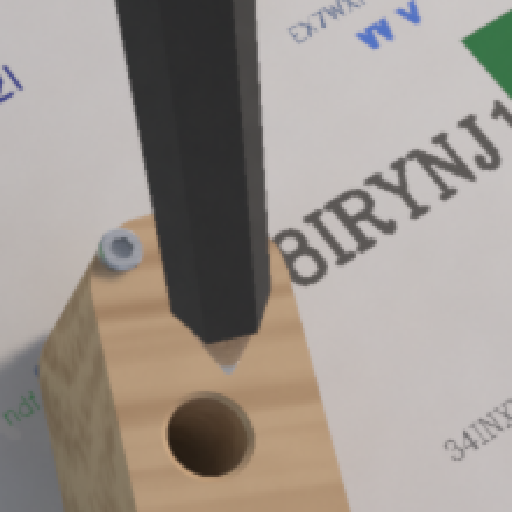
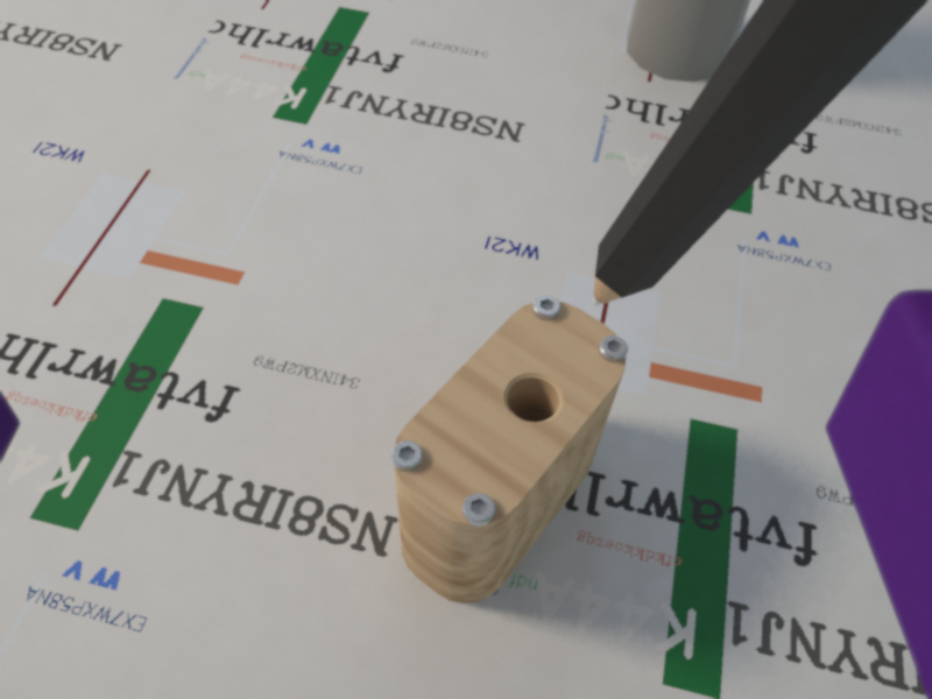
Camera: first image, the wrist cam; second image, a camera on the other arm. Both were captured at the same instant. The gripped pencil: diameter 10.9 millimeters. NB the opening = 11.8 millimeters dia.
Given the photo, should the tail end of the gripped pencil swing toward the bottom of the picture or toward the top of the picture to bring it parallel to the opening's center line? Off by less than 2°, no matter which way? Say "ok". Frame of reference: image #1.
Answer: down

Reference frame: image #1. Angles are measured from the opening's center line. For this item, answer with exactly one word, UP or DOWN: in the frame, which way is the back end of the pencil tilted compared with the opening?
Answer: UP

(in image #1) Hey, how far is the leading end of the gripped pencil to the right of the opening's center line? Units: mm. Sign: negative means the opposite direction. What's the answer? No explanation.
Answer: -8.4

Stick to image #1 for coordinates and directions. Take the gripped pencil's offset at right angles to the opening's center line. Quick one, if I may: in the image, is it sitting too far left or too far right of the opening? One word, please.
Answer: left

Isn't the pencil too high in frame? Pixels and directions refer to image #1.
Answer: No

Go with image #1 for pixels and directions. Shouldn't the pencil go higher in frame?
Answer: Yes
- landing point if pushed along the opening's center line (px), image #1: (150, 444)
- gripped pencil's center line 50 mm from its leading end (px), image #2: (704, 168)
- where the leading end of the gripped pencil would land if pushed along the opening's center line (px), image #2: (565, 417)
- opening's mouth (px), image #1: (208, 436)
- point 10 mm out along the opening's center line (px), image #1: (227, 420)
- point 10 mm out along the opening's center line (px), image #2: (538, 373)
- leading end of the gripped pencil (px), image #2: (595, 302)
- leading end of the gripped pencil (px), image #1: (228, 370)

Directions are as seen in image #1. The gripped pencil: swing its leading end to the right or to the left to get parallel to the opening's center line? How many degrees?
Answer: left, 17°

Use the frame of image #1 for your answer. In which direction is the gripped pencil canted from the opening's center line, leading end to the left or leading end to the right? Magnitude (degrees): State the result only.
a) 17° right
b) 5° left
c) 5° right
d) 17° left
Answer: a
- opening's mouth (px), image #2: (533, 397)

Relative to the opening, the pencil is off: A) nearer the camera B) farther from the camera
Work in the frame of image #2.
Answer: A

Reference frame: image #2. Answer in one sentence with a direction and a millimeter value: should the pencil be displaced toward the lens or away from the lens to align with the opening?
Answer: It should be displaced 3.3 mm away from the lens.

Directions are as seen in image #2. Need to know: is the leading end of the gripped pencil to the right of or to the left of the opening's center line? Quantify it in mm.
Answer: right, 7.9 mm
